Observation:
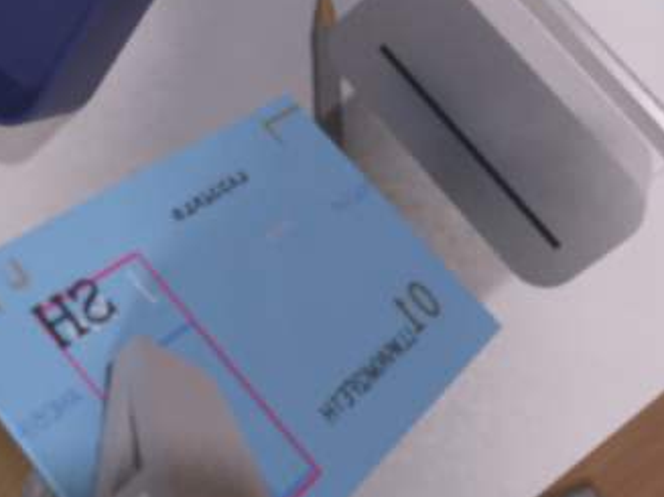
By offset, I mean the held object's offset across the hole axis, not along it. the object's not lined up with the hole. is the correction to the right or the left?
to the right
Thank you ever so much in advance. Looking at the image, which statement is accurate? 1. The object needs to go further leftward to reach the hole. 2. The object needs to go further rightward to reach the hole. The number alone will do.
2
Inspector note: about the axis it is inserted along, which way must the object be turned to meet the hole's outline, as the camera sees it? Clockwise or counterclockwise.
clockwise
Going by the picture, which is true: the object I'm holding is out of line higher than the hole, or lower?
lower
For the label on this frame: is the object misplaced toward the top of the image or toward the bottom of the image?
Bottom
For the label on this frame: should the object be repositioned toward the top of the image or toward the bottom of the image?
Top
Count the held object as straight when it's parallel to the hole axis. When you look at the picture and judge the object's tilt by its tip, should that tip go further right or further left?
The tip should go further left.
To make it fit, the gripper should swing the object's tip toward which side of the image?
Left
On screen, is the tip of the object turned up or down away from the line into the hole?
up
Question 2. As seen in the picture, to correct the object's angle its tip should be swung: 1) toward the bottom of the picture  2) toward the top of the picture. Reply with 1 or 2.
1
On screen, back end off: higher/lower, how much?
Lower, 12°
